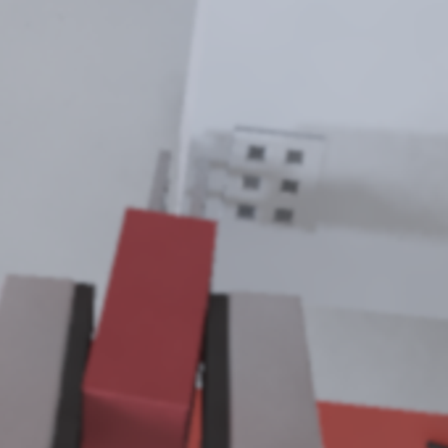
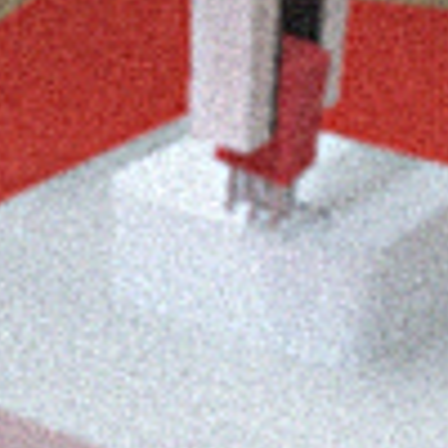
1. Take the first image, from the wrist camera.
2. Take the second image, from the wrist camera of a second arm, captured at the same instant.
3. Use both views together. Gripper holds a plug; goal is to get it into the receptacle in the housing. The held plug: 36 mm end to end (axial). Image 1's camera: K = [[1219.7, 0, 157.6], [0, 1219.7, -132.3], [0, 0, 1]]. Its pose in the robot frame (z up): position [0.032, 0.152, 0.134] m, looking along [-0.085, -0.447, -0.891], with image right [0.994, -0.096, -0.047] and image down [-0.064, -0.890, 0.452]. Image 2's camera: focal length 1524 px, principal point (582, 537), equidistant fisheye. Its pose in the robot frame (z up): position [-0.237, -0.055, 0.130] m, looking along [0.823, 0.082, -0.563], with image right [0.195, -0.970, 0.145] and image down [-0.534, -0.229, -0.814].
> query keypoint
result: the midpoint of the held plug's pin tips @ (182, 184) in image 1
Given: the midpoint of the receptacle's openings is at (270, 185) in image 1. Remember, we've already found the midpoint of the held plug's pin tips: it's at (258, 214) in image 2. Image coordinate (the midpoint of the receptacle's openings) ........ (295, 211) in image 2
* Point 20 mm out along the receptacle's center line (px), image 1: (276, 301)
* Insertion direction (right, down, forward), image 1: [0.05, -0.45, 0.89]
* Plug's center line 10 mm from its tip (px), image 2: (263, 170)
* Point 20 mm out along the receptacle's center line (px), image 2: (301, 117)
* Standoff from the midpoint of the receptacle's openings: 3 mm
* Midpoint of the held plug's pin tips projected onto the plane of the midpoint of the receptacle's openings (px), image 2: (257, 228)
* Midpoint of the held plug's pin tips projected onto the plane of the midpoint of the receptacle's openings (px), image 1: (183, 169)
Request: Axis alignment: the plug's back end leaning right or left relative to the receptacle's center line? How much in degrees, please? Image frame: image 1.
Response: Left, 7°
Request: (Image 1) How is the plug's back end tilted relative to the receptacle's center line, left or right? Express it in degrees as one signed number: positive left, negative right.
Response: 7
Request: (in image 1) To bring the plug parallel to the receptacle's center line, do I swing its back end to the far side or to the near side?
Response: Near side
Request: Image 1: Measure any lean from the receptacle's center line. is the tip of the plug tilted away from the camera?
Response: no
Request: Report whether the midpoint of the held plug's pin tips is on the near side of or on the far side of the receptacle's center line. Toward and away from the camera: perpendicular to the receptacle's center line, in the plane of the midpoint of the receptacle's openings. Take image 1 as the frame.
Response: Near side
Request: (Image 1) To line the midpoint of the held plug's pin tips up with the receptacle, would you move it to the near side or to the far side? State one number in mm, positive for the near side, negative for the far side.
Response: -3
